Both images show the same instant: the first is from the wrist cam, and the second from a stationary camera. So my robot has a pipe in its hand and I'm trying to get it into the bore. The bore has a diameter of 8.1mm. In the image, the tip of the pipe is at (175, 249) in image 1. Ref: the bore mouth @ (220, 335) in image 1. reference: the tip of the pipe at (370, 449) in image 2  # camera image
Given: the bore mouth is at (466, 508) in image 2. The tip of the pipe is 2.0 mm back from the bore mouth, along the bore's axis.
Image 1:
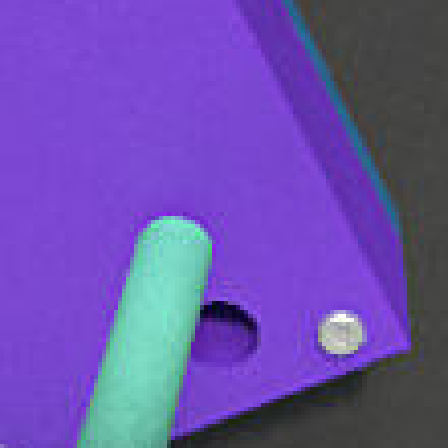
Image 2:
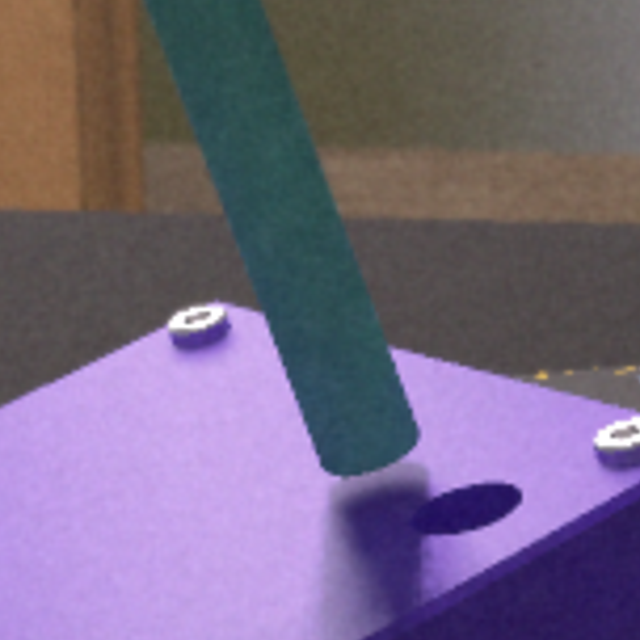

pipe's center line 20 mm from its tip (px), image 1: (143, 368)
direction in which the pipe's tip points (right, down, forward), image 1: [0.09, -0.57, 0.82]
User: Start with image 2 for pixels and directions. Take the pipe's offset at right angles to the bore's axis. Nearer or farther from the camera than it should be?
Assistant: farther
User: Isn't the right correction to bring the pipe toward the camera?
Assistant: Yes
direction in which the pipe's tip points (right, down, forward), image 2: [0.25, 0.86, 0.44]
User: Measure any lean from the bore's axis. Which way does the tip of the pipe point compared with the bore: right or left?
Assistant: Right
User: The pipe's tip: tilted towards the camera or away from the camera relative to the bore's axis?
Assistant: away
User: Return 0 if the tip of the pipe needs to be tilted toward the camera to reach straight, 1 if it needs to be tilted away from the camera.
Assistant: 0
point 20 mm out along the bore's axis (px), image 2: (396, 249)
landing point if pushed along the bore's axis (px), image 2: (377, 473)
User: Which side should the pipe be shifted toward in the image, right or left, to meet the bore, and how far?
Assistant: Right, 5.4 mm
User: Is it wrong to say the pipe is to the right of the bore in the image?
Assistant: Yes
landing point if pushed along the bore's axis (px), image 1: (176, 240)
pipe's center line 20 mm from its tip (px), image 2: (280, 207)
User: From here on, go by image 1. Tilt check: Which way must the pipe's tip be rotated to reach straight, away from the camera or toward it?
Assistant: The tip must be rotated 3° away from the camera.
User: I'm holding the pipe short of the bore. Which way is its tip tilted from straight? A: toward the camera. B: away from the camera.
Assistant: A
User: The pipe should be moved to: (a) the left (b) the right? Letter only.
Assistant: b
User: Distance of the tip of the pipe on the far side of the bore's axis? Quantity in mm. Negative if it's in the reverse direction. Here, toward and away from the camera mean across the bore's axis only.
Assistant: -10.6
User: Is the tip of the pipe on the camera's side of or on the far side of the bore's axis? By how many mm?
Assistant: 10.6 mm to the camera's side
